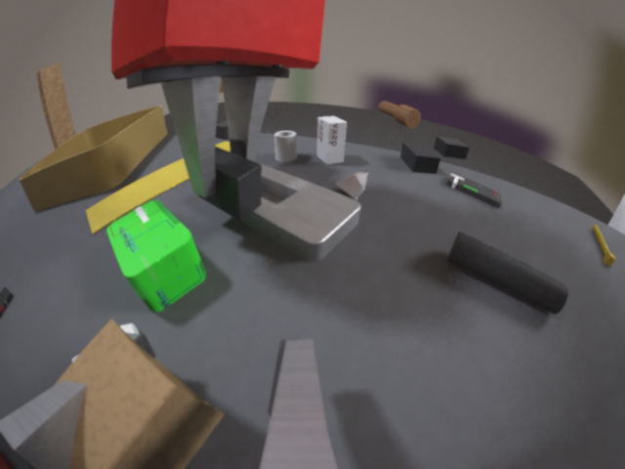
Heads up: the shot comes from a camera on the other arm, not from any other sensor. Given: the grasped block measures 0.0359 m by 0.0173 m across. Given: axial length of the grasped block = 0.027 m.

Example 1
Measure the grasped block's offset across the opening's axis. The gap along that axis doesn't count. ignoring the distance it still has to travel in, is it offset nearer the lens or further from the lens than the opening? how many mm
nearer the lens, 16.0 mm
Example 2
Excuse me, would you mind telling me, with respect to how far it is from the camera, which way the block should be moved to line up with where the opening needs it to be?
Farther from the camera
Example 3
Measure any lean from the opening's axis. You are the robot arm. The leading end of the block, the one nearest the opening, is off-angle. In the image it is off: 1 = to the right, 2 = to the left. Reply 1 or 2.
2
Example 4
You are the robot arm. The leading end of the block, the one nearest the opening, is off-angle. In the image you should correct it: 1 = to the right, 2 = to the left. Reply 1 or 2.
1
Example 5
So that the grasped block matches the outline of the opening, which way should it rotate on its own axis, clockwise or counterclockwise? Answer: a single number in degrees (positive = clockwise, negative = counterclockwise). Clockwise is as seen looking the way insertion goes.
8
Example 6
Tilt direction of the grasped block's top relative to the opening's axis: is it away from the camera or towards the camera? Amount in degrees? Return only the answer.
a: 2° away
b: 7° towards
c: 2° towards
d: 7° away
b
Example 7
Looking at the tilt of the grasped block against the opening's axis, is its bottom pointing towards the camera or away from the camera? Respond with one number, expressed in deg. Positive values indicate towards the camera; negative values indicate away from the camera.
-7
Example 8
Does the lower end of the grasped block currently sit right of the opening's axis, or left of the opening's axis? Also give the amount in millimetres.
24.8 mm left
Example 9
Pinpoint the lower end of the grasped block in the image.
[228, 200]
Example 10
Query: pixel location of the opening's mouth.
[266, 188]
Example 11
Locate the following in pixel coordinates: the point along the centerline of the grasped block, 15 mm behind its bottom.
[226, 179]
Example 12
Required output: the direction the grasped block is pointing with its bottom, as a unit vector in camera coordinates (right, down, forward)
[-0.14, 0.69, 0.71]
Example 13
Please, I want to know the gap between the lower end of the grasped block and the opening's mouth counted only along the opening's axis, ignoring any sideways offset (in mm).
4.8
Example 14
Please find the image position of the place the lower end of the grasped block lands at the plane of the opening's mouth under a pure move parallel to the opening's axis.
[229, 207]
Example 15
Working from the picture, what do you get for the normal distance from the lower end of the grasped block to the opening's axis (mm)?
29.5
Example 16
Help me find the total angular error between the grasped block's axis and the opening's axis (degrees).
9
